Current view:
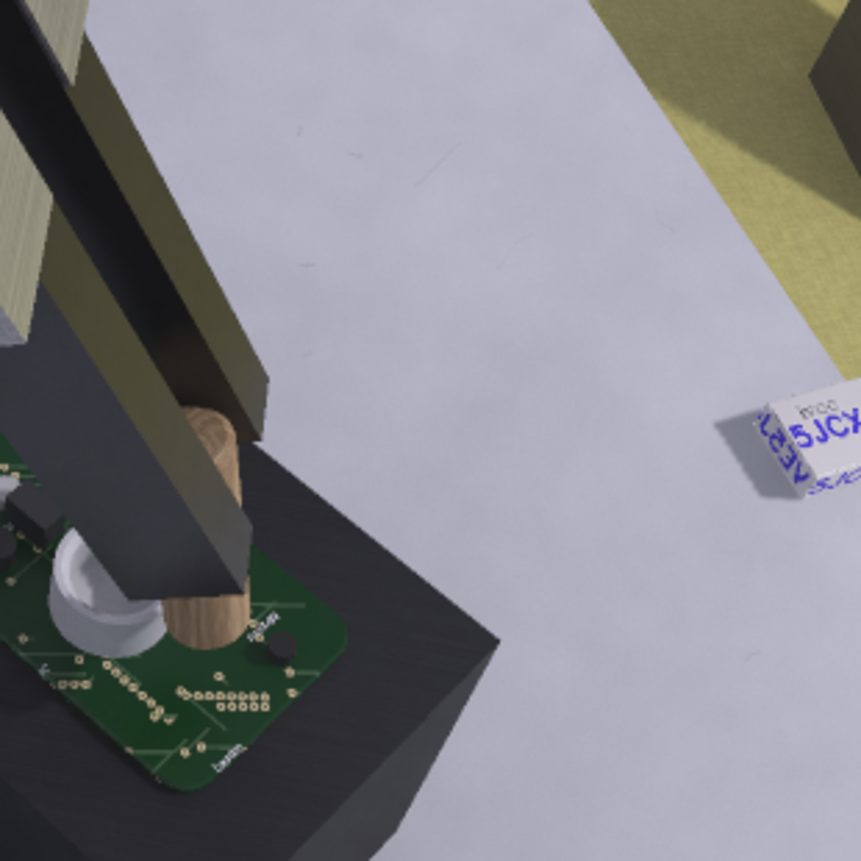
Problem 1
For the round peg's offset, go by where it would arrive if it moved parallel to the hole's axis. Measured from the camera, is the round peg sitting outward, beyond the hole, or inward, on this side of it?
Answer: Inward
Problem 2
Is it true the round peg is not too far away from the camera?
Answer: Yes
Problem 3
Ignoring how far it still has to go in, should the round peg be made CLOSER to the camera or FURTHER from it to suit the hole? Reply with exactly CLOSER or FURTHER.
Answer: FURTHER
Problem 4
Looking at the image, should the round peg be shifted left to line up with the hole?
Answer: Yes
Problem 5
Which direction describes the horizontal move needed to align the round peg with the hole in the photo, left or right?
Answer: Left
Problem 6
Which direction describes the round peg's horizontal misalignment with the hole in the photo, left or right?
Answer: Right
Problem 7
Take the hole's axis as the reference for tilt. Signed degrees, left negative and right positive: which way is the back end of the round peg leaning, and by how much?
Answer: -12°
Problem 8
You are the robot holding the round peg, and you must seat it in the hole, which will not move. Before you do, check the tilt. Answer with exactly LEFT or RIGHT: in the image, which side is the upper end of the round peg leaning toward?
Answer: LEFT
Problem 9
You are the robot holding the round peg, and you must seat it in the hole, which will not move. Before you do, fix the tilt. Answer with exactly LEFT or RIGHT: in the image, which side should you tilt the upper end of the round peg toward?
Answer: RIGHT
